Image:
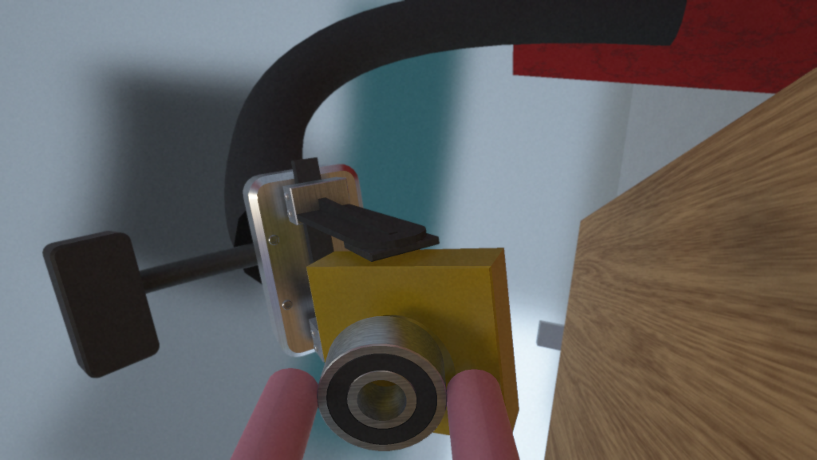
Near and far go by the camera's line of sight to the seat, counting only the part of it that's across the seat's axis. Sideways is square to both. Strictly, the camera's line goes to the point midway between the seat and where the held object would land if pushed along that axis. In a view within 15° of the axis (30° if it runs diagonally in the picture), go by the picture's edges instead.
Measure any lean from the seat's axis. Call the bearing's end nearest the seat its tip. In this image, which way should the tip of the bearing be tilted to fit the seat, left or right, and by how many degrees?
Right, 20 degrees
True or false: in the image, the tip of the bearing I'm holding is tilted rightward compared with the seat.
False
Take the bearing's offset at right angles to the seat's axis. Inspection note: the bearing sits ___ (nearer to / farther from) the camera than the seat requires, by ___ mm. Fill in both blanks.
Nearer to, 3.2 mm
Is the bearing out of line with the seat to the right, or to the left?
left
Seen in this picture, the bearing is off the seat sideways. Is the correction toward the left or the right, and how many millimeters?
Toward the right, 3.3 mm
